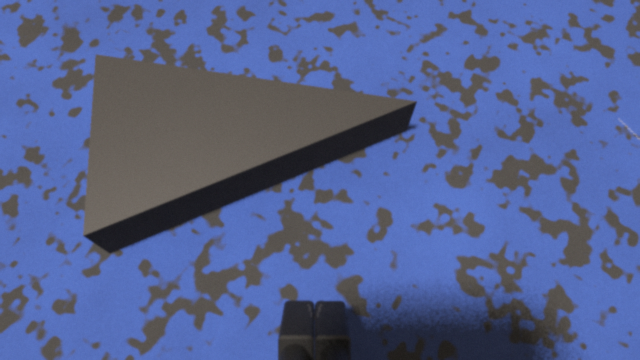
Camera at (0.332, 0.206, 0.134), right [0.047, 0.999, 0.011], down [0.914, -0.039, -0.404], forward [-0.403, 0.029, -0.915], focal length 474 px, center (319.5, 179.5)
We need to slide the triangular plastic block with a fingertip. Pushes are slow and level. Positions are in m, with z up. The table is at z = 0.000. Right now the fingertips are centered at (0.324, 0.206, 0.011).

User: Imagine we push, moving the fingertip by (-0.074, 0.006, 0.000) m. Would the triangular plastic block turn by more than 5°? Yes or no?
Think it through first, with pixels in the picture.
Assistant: The push goes from (314, 351) to (325, 96).
In the picture, it goes mostly up.
The center of mass is at (208, 139).
The push's line passes right of the center of mass.
Pushing up, right of the center of mass, turns it counterclockwise.
Answer: Yes
